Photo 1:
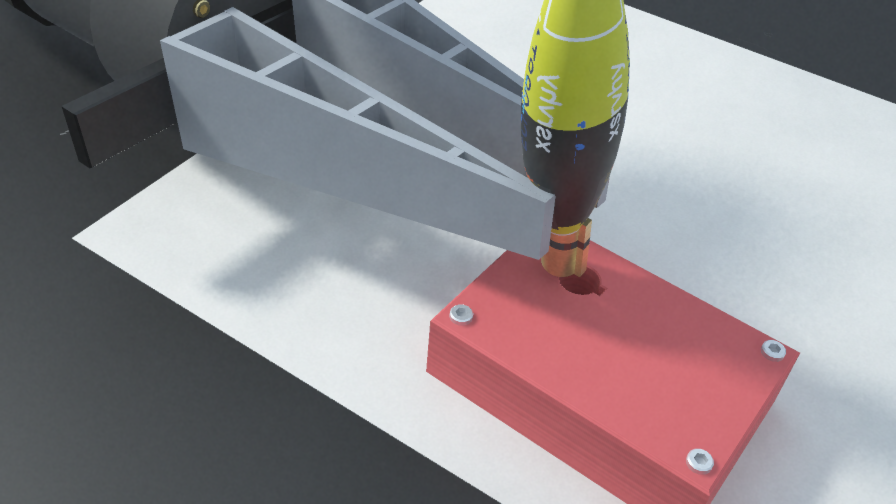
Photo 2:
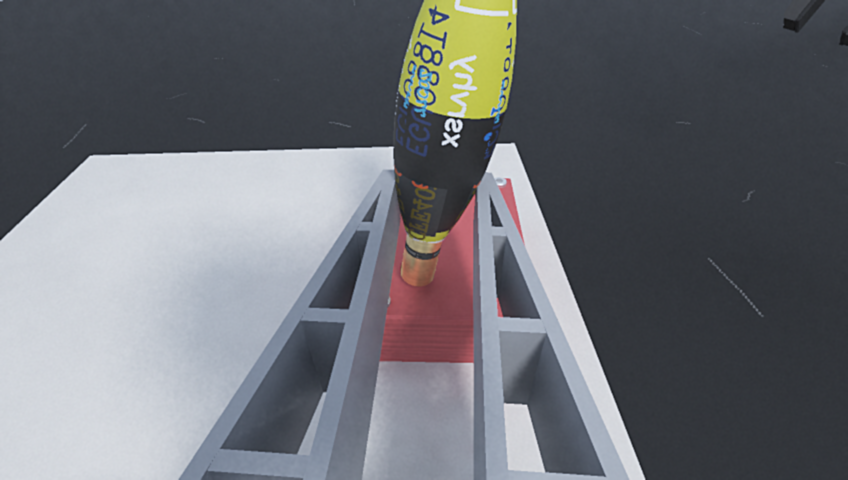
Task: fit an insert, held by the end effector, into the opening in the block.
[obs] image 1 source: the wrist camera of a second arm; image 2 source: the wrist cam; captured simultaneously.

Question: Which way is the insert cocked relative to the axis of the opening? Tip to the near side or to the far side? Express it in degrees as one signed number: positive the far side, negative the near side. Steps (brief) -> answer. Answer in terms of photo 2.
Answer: If it were straight, the insert would be seen about 46° from end-on
It's seen about 45° from end-on
Its top leans 46 - 45 = 1° to the near side, so its tip points to the far side
Final answer: 1
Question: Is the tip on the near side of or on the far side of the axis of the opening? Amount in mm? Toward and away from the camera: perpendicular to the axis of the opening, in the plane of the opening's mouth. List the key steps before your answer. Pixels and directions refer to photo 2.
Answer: Photo 2: tip at x=417, y=274, opening at x=416, y=267
Photo 1: tip at x=561, y=262, opening at x=579, y=278
Let g be the gap along the axis, d the offset away from photo 2's camera, and s the offset to the right in photo 2
s ≈ 0.0 mm
In photo 2 it looks -2.2 mm out along the axis: 0.73 g + 0.68 d = -2.2
In photo 1 it looks -5.7 mm across the axis (right is positive): 0.95 d - 0.31 s = -5.7
Solving: g = 2.6 mm, d = -6.0 mm
Final answer: 6.0 mm to the near side
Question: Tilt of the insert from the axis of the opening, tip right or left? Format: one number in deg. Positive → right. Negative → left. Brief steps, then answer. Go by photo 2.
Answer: Tip at x=417, y=274
50 mm back along its center line: x=445, y=131
If it were straight, that would be at x=412, y=127
The difference has a component of 33.0 px right
At about 4.09 px/mm, that's 33.0 / 4.09 = 8.1 mm
Its top leans asin(8.1 / 50) = 9° that way, so its tip points left
Final answer: -9
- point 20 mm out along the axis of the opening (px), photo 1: x=593, y=223
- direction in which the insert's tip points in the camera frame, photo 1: [0.05, 0.62, 0.78]
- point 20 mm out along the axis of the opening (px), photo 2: x=415, y=218
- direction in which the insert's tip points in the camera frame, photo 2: [-0.15, 0.76, 0.64]
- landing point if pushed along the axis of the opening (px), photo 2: x=417, y=280
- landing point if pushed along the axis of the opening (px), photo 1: x=559, y=268
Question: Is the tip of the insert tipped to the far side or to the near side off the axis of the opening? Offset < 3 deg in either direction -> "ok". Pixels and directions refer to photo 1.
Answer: far side
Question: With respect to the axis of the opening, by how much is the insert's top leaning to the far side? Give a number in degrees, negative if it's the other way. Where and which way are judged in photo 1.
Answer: -8
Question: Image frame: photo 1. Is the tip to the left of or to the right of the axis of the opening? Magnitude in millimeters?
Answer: 5.7 mm left
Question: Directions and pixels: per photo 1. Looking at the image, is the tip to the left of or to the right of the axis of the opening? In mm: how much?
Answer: 5.7 mm left
